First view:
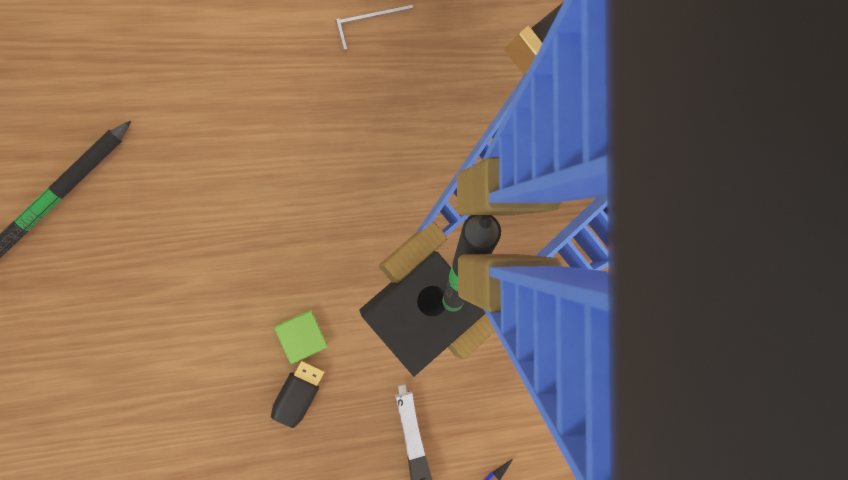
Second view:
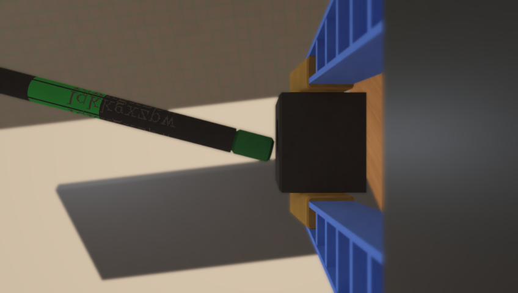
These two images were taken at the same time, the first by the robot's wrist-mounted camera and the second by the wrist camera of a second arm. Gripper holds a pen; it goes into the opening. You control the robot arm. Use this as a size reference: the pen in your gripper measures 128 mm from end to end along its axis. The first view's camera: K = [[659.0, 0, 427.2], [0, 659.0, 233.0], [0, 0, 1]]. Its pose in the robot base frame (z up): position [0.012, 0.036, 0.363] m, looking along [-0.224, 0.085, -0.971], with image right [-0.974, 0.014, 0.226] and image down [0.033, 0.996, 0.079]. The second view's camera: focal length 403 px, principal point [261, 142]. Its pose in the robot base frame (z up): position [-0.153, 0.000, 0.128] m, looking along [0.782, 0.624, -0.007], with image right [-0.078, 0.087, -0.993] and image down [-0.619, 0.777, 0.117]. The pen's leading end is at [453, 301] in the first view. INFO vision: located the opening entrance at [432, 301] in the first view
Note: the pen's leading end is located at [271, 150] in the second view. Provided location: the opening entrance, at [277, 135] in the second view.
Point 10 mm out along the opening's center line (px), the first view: [436, 303]
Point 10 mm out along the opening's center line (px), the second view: [247, 135]
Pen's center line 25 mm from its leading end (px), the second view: [196, 131]
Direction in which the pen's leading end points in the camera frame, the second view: [0.97, 0.25, 0.04]
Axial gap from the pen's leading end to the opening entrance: 2.0 mm
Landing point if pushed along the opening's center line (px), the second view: [278, 150]
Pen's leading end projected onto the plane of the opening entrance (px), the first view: [452, 300]

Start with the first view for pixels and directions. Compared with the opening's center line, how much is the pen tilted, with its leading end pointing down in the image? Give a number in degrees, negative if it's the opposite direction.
+13

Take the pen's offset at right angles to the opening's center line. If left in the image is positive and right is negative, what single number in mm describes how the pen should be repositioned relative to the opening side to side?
+7.6 mm

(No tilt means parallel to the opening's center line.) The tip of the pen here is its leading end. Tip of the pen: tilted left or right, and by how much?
Right by 7°
